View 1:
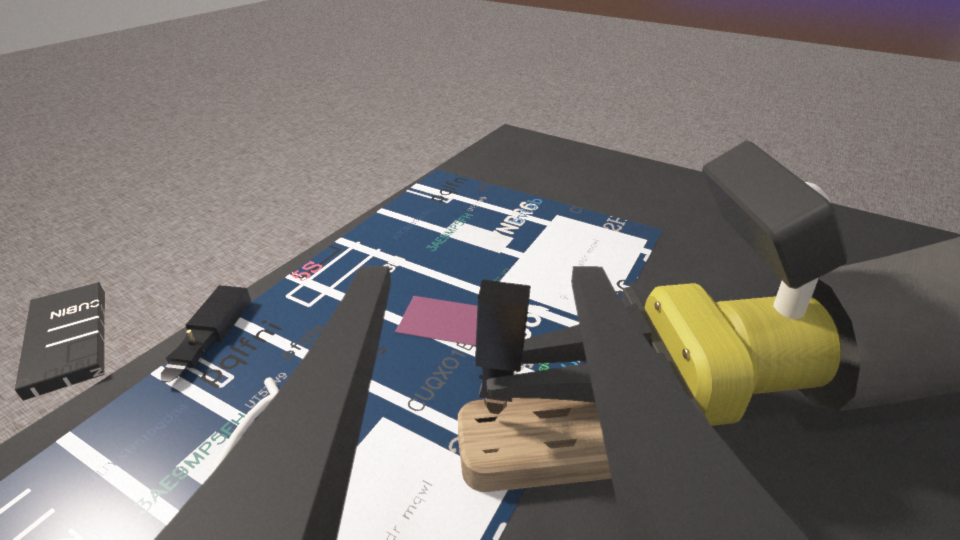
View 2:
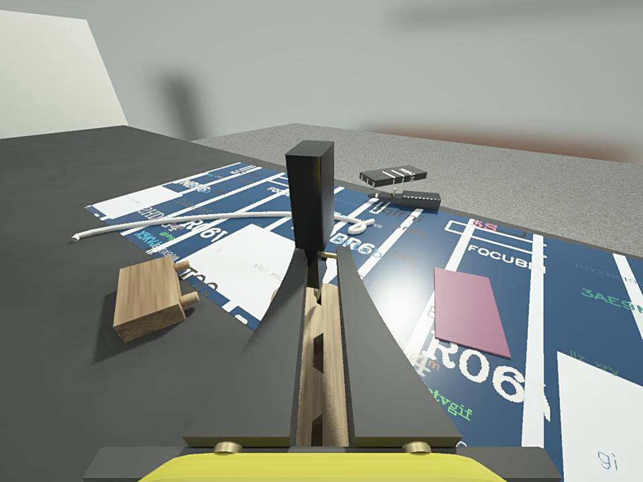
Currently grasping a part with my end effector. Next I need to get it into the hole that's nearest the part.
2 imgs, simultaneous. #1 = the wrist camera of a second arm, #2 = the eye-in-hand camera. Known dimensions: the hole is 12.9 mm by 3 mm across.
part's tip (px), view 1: [494, 413]
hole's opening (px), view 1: [486, 419]
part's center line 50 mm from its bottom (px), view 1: [500, 345]
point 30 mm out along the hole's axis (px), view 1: [487, 381]
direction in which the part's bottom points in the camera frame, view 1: [-0.04, 0.80, 0.60]
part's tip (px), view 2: [318, 296]
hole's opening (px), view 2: [318, 297]
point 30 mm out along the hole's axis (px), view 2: [318, 257]
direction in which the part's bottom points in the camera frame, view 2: [0.02, 0.81, 0.58]
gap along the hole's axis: 5.2 mm
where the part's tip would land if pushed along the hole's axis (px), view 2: [318, 302]
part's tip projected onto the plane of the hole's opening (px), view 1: [494, 419]
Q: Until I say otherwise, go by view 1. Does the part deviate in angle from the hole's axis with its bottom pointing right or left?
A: left
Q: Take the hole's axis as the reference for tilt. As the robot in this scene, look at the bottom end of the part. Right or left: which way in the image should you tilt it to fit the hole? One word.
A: right
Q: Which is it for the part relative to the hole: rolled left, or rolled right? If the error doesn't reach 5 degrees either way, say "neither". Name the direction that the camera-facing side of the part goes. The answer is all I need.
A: left
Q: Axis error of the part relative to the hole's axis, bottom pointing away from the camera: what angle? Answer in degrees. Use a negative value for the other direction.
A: +1
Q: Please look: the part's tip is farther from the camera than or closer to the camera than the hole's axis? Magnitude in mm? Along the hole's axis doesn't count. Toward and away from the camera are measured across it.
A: farther, 0.5 mm
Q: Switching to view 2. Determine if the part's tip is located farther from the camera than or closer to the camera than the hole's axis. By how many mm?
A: closer, 4.2 mm
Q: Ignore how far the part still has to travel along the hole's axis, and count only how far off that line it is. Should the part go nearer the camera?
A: No
